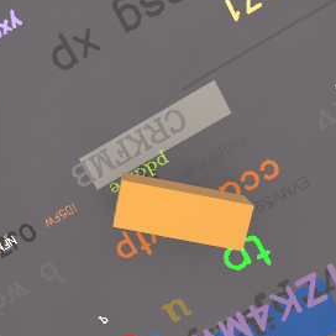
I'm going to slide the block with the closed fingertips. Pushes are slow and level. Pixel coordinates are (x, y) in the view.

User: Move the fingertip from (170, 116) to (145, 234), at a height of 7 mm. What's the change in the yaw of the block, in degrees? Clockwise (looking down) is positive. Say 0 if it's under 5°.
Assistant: -50
